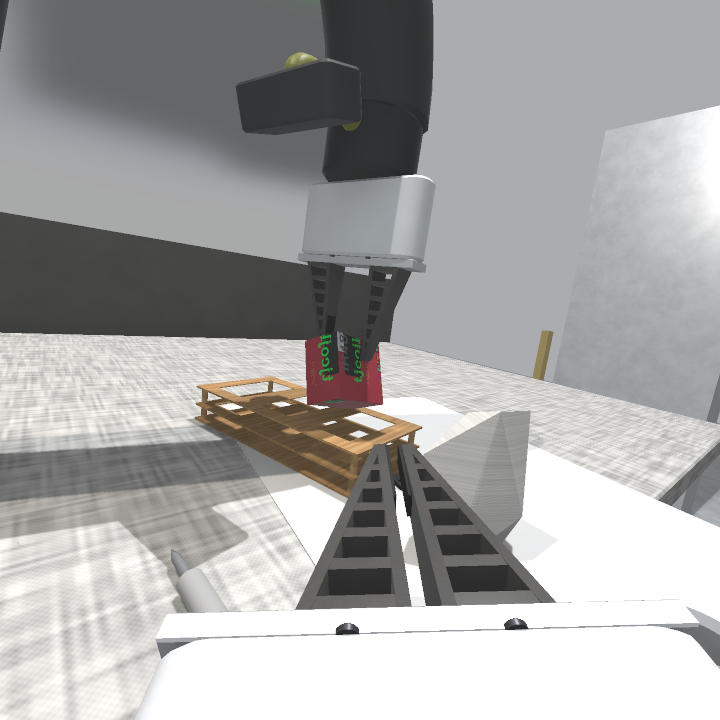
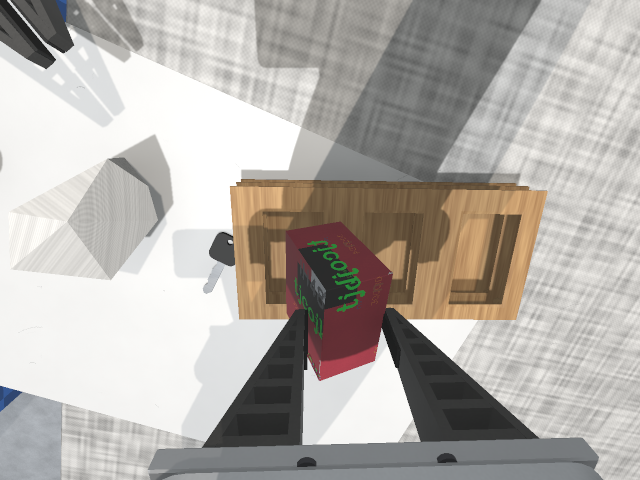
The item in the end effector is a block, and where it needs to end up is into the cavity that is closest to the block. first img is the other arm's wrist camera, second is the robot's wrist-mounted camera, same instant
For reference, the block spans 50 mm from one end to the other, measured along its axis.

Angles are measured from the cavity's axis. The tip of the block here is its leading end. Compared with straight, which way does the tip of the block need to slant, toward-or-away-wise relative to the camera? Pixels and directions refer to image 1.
Away from the camera

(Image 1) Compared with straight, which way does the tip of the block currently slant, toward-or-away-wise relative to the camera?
Toward the camera

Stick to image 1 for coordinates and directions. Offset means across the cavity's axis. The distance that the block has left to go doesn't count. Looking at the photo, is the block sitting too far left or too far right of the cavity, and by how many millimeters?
Too far left, 9.0 mm

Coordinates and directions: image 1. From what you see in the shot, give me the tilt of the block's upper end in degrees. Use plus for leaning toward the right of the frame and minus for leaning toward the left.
-10°

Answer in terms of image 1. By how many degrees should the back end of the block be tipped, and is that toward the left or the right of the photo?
10°, toward the right.

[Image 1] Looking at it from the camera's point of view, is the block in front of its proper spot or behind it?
behind

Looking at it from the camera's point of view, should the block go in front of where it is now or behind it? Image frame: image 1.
front

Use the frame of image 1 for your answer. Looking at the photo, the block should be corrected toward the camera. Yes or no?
Yes
